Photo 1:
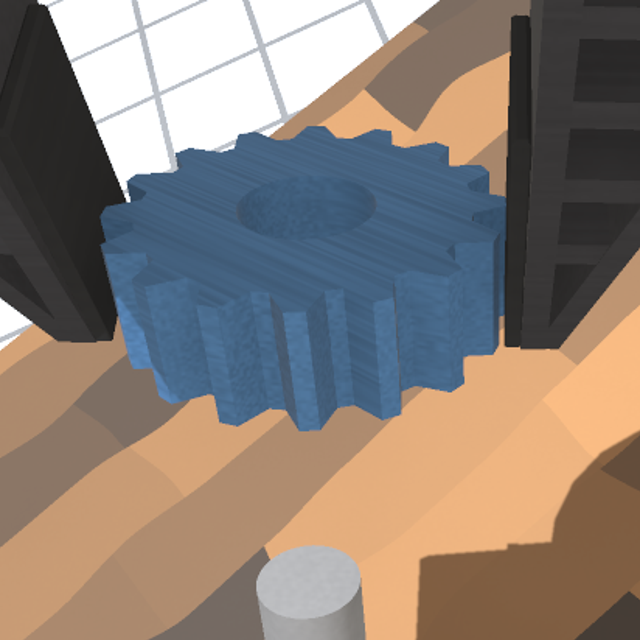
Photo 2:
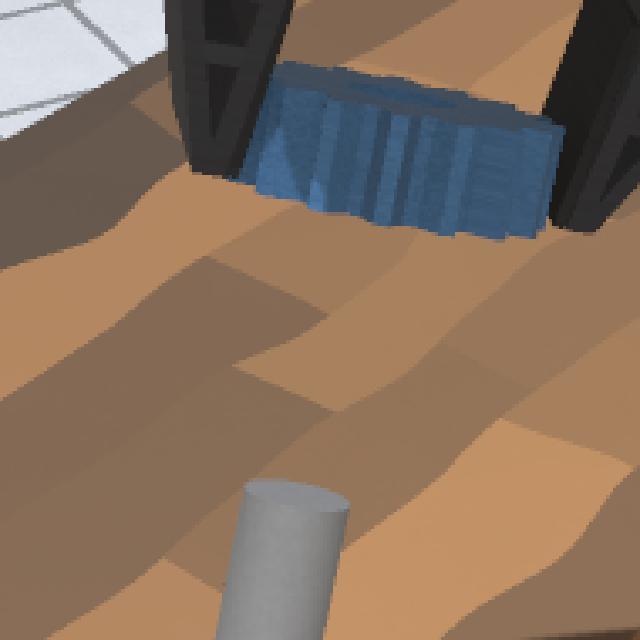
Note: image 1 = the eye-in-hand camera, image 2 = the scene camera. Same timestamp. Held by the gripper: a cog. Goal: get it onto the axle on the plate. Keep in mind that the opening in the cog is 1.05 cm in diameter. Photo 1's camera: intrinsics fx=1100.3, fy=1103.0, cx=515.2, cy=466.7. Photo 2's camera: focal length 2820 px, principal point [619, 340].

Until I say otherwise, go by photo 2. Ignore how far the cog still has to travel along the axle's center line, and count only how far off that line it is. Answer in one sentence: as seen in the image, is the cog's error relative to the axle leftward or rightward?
Its error is rightward.
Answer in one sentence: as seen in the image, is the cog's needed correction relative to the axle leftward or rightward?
Its needed correction is leftward.
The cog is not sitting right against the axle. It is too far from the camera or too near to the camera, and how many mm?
Too far from the camera, by 3.1 mm.
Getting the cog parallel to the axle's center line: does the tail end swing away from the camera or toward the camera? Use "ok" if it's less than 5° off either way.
ok
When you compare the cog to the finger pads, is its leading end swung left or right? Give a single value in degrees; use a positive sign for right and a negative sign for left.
1
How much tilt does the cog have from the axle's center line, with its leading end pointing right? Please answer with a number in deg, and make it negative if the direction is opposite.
0
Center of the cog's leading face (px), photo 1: [319, 316]
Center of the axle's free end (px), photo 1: [308, 580]
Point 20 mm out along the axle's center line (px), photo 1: [286, 411]
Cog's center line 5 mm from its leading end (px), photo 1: [313, 262]
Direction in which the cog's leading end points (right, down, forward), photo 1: [-0.02, 0.77, 0.64]
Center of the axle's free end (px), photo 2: [297, 495]
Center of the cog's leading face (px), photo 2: [381, 199]
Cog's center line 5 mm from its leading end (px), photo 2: [391, 146]
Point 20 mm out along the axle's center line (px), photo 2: [339, 284]
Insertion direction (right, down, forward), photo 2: [-0.21, 0.96, 0.16]
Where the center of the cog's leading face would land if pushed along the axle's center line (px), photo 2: [323, 491]
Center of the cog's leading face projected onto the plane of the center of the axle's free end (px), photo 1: [344, 565]
